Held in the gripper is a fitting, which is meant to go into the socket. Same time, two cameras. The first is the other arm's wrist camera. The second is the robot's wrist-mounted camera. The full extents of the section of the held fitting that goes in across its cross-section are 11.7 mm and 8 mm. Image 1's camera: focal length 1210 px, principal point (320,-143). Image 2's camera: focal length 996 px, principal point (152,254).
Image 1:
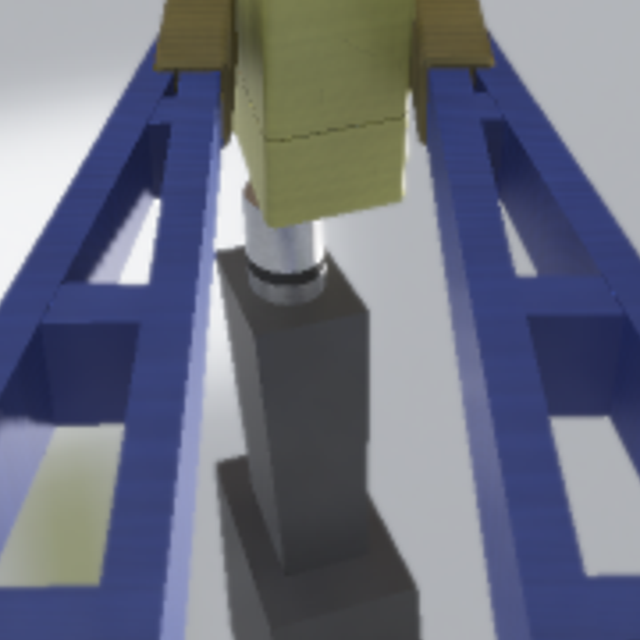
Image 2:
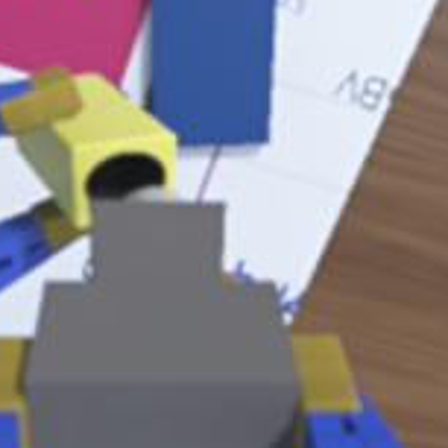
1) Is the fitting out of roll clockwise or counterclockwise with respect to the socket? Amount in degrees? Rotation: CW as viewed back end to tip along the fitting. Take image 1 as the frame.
Clockwise, 1°
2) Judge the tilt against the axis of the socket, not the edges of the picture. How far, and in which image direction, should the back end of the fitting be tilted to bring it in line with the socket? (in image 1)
4° to the left
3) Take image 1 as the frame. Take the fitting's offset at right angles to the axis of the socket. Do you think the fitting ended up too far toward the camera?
No
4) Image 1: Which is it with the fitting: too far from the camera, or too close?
Too far from the camera, 2.0 mm.
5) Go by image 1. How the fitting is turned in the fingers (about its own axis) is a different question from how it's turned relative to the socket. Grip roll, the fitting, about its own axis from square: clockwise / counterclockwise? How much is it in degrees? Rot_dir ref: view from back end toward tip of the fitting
0°
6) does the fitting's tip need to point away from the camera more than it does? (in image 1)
no
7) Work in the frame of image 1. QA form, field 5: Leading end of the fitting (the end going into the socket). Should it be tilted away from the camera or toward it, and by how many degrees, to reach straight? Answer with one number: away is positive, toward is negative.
-20°
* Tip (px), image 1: (279,190)
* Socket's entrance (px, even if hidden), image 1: (312,157)
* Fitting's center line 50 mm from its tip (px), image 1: (316,618)
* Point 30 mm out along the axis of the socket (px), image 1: (311,360)
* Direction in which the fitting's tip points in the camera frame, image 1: [-0.08, -0.99, -0.13]
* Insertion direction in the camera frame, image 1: [0.01, -0.88, -0.47]
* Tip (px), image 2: (156,209)
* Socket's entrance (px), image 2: (126,182)
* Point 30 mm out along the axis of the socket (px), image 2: (200,256)
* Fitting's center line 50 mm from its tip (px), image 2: (160,388)
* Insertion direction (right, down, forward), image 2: [-0.36, -0.40, 0.84]
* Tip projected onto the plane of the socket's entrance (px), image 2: (142,195)
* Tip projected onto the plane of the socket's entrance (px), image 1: (278,144)
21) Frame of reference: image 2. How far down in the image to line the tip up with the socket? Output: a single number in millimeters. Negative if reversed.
-2.8
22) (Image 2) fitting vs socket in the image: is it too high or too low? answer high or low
low
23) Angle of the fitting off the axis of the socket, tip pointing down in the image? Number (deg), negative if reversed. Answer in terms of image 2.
-1
